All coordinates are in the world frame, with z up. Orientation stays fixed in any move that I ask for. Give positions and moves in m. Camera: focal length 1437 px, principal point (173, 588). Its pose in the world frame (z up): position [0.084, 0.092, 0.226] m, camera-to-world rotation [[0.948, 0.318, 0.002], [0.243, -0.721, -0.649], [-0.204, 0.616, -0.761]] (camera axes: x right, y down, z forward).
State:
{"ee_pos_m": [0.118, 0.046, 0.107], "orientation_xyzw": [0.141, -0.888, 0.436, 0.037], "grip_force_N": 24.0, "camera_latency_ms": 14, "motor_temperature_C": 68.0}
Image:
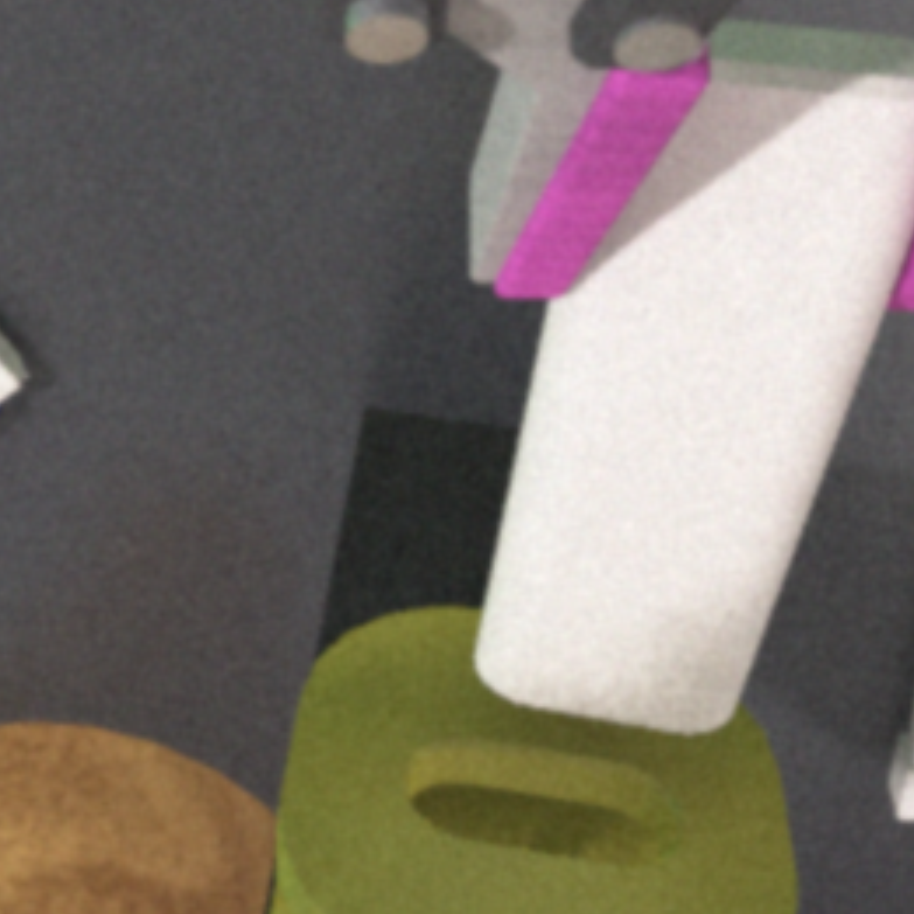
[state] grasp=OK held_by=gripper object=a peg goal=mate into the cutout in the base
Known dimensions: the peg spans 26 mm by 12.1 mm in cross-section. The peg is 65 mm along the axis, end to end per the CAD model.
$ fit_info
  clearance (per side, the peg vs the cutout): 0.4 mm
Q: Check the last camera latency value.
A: 14 ms
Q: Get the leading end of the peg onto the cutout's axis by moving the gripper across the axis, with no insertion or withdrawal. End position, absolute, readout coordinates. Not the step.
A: [0.114, 0.045, 0.117]
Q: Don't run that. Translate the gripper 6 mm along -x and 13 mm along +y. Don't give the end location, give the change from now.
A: [-0.006, 0.013, 0.000]
